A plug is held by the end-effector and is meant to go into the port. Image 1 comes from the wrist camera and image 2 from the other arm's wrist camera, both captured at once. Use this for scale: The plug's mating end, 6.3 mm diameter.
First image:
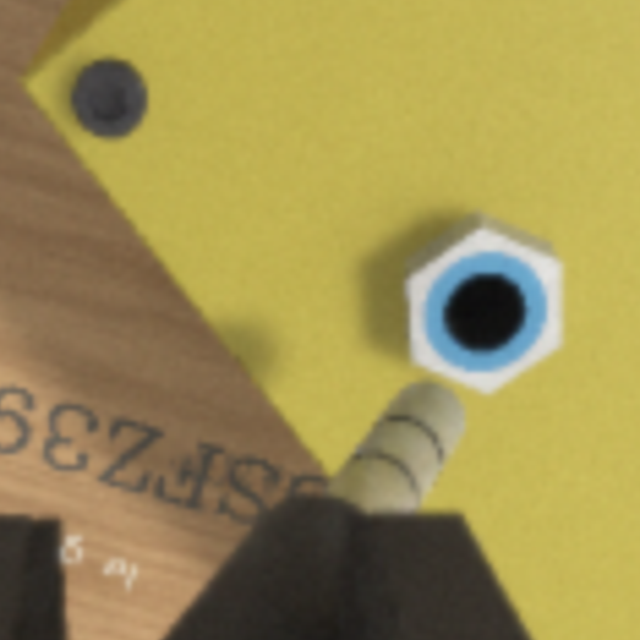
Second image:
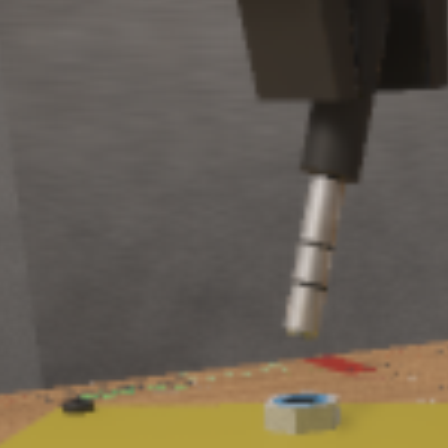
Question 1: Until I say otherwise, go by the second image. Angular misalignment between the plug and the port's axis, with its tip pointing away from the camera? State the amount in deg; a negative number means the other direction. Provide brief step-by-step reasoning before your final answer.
If it were straight, the plug would be seen about 81° from end-on
It's seen about 92° from end-on
Its back end leans 92 - 81 = 11° away from the camera, so its tip points toward the camera
Final answer: -11

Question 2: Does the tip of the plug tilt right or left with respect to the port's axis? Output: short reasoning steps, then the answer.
Tip at (300, 336)
50 mm back along its center line: (349, 66)
If it were straight, that would be at (279, 51)
The difference has a component of 70.1 px right
At about 5.64 px/mm, that's 70.1 / 5.64 = 12.4 mm
Its back end leans asin(12.4 / 50) = 14° that way, so its tip points left
Final answer: Left

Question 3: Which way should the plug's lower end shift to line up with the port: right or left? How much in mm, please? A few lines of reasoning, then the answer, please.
Tip at (300, 336), port at (301, 400)
Gap along the axis ≈ 10.6 mm
Pushed straight in, it lands at (304, 392)
Its miss has a component of 3.5 px right
Scale that way ≈ 5.43 px/mm
Offset = 3.5 / 5.43 = 0.6 mm
Final answer: Left, 0.6 mm

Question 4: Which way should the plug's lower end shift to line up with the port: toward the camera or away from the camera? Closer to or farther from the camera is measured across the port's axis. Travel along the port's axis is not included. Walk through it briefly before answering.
The second image: tip at (300, 336), port at (301, 400)
The first image: tip at (429, 414), port at (484, 313)
Let g be the gap along the axis, d the offset away from the second image's camera, and s the offset to the right in the second image
s ≈ 0.6 mm
In the second image it looks 11.8 mm out along the axis: 0.98 g + 0.2 d = 11.8
In the first image it looks -6.4 mm across the axis (right is positive): -0.88 d - 0.47 s = -6.4
Solving: g = 10.6 mm, d = 7.0 mm
Final answer: Toward

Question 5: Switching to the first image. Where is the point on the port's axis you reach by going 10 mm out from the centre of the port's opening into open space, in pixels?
(497, 356)

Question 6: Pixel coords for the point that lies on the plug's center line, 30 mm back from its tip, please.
(322, 571)

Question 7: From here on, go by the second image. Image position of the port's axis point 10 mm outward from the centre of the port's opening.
(297, 346)

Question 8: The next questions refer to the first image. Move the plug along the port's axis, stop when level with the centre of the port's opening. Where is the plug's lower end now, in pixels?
(420, 366)
